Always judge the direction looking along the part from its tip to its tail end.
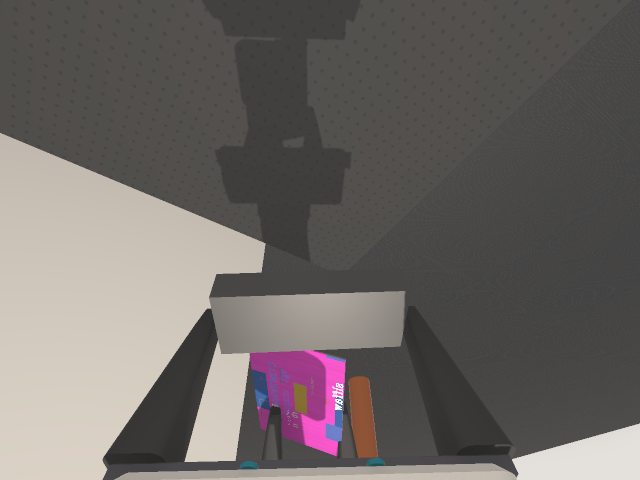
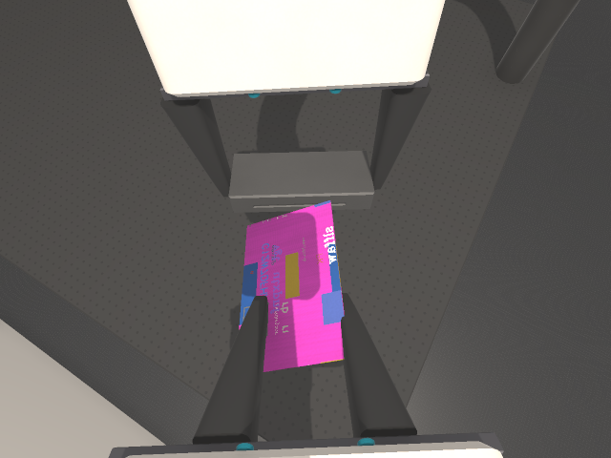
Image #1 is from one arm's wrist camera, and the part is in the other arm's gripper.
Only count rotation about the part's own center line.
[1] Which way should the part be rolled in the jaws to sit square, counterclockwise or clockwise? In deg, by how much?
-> Counterclockwise, 23 degrees
